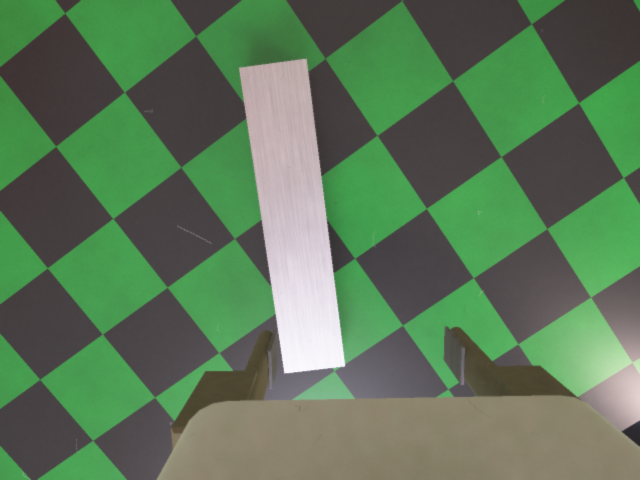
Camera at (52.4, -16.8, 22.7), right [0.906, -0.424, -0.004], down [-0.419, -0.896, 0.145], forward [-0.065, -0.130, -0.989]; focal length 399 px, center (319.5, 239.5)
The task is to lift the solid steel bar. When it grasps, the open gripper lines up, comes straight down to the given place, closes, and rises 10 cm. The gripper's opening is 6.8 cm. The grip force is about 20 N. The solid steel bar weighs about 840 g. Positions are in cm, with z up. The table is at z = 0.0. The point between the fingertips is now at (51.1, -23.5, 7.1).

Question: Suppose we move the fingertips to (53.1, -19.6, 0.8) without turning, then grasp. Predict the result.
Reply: A finger hits the solid steel bar on the way in.

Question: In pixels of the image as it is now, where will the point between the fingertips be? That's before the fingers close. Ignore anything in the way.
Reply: (355, 223)

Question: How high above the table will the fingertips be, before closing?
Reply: 0.8 cm
